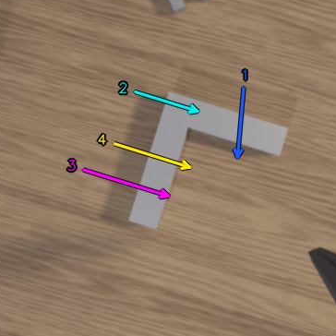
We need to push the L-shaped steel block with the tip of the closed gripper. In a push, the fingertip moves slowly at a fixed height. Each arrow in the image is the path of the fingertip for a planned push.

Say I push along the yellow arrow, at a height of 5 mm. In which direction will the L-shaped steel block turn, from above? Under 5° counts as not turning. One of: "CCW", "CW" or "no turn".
CCW
